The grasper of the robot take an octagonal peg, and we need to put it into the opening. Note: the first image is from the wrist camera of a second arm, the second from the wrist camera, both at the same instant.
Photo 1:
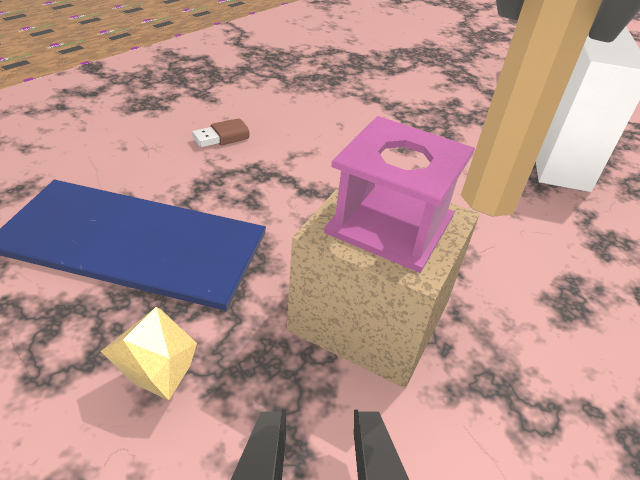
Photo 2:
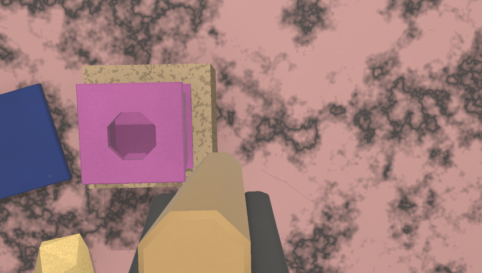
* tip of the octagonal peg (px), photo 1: (488,202)
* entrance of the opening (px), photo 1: (405,154)
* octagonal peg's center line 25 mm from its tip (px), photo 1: (518,121)
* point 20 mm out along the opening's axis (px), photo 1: (418,96)
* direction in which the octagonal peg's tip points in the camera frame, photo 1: [-0.10, 0.77, 0.63]
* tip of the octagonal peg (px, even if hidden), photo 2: (219,174)
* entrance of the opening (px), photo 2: (131,136)
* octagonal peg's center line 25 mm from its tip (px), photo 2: (216,186)
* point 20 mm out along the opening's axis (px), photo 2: (115,143)
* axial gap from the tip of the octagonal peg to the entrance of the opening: 2.6 mm
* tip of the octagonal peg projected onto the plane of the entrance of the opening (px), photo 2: (219,172)
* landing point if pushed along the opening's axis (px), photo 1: (485,209)

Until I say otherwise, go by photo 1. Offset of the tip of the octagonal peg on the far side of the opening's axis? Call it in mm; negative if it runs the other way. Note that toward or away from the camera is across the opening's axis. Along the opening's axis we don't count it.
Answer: -18.1

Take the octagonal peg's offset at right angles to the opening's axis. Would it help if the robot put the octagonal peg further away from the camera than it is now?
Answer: Yes

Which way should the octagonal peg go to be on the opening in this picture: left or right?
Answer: left

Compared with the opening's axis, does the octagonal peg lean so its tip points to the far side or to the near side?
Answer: near side

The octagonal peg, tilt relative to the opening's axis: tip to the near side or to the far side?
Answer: near side

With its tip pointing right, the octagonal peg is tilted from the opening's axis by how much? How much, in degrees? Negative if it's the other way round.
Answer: -0.5

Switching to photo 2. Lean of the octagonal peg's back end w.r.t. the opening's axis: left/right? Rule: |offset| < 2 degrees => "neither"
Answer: neither
